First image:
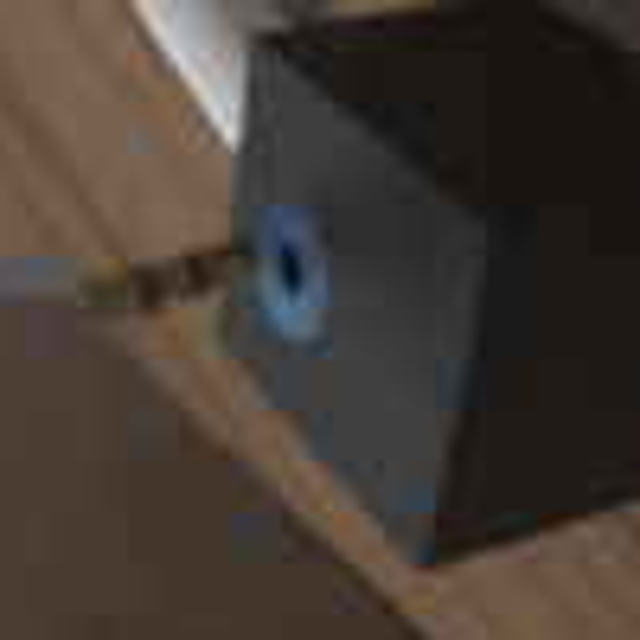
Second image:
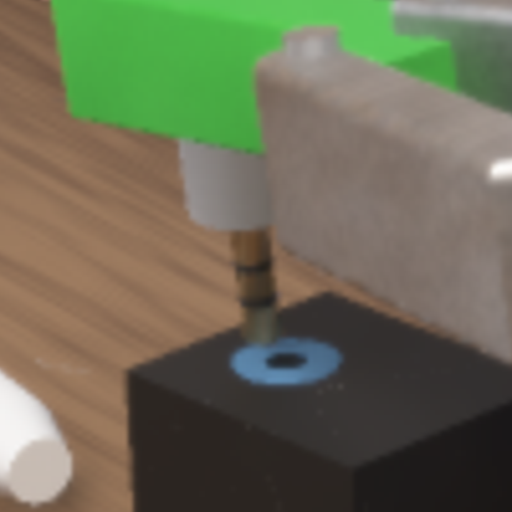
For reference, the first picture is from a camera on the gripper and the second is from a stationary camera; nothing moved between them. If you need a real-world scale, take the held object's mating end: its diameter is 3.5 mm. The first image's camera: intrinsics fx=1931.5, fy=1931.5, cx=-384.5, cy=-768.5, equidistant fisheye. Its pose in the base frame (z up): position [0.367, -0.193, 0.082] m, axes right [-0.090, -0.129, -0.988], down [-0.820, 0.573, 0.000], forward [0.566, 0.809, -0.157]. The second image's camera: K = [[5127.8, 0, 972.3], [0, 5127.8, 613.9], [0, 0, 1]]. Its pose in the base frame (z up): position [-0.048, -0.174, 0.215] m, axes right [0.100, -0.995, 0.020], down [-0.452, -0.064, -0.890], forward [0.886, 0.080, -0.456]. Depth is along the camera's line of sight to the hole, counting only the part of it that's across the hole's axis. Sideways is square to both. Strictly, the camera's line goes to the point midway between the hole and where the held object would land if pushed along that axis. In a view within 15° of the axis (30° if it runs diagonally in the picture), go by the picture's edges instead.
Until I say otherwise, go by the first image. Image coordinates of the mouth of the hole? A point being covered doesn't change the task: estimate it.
[290, 268]
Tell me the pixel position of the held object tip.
[254, 256]
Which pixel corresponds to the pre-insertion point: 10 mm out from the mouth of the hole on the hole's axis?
[151, 296]
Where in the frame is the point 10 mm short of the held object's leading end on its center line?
[116, 297]
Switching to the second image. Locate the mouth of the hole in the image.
[286, 361]
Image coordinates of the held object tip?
[264, 340]
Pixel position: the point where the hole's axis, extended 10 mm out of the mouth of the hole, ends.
[281, 260]
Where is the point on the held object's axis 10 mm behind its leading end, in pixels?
[250, 243]
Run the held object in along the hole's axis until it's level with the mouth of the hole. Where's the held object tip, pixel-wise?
[265, 353]
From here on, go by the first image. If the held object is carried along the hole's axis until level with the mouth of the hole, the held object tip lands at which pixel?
[272, 252]
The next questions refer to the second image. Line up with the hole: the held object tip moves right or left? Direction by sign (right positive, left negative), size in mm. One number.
1.9
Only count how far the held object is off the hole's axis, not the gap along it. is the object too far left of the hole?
yes
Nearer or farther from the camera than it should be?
farther
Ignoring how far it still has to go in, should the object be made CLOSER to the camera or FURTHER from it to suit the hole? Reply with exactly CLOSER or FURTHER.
CLOSER
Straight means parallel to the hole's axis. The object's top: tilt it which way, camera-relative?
Away from the camera.
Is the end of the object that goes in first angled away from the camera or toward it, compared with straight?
away
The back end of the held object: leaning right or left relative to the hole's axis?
Left
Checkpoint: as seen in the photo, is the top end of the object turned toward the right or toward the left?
left
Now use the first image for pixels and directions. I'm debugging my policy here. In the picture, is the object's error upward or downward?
Upward
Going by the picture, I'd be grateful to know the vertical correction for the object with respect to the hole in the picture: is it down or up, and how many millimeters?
Down, 1.4 mm
